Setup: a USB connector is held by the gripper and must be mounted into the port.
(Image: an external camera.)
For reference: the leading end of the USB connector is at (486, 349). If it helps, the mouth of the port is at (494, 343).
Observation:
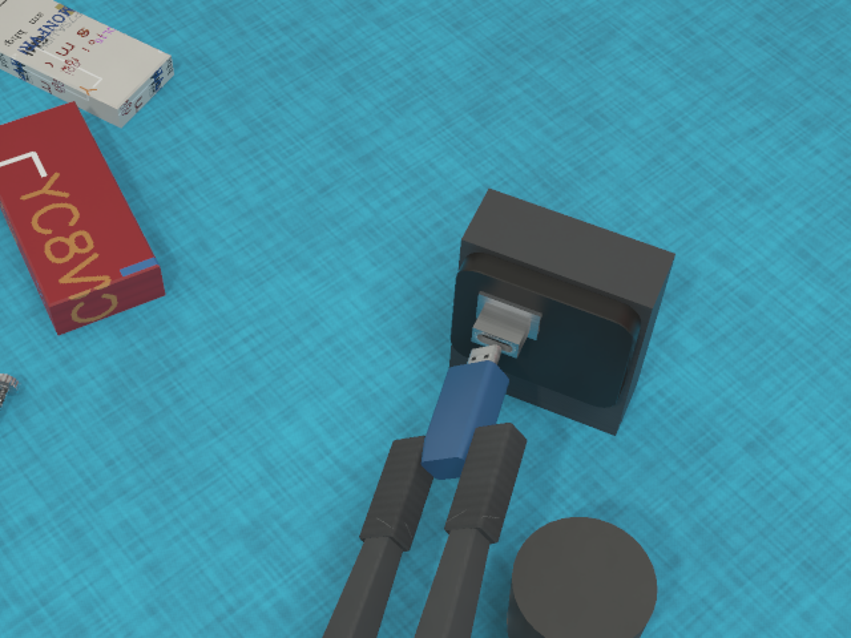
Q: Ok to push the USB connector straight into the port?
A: No. Tilt the USB connector's rear end 7° to the left, pivoting on its leading end. Turn it 39° clockwise, as seen from its rear end. Shift the USB connector 1.0 mm to the right and 0.7 mm nearer to the camera. Then guide it straight in.
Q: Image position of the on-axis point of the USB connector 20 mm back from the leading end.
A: (464, 420)
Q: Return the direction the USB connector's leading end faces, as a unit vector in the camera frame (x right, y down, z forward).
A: [0.28, -0.77, 0.57]
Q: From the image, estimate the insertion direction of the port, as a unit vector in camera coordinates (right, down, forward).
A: [0.40, -0.74, 0.54]
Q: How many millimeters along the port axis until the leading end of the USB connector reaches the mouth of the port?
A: 2.1 mm
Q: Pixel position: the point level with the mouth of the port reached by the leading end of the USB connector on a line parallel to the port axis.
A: (490, 342)
